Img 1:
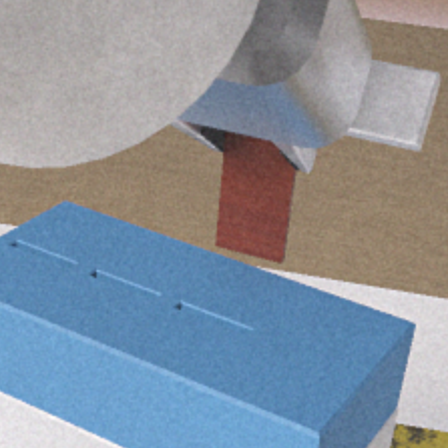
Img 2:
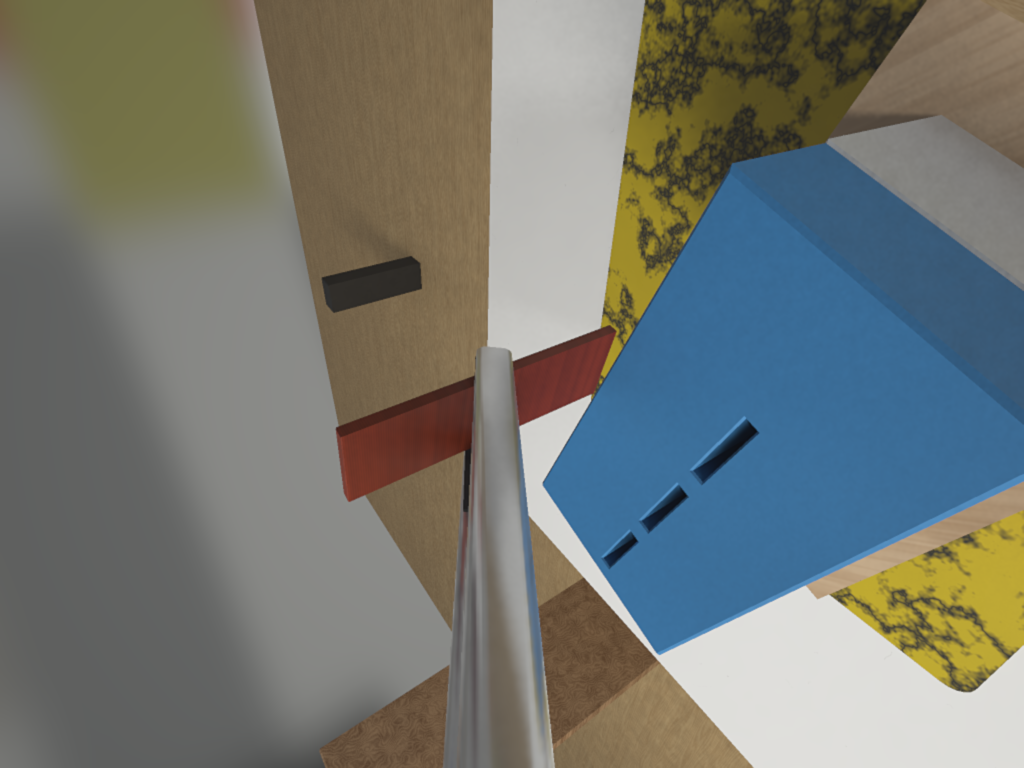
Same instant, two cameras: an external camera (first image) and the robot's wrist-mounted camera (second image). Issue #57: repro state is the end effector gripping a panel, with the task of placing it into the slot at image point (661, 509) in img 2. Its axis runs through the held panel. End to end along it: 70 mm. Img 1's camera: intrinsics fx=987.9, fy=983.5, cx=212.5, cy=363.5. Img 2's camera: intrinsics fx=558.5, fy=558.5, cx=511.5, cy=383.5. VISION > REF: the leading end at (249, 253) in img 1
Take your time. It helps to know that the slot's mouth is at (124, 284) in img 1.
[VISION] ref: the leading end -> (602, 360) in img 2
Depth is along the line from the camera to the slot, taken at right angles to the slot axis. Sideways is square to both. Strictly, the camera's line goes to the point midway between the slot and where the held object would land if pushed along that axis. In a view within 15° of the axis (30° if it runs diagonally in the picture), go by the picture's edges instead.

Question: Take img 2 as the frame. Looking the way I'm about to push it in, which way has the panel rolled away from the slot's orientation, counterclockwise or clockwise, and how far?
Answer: Counterclockwise, 8°.
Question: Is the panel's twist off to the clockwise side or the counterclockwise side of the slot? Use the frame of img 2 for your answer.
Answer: counterclockwise
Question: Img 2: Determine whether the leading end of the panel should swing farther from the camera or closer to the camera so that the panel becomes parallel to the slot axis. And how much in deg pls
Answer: 0°
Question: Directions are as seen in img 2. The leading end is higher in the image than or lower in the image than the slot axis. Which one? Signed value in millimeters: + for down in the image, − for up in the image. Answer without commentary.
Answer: -41.5
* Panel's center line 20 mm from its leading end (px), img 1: (255, 196)
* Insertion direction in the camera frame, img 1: [-0.08, 0.82, 0.57]
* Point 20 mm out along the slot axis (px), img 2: (606, 544)
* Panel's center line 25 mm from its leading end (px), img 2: (524, 392)
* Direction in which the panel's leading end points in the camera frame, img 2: [0.82, -0.33, 0.48]
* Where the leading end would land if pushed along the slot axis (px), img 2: (609, 357)
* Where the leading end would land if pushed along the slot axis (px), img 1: (248, 260)
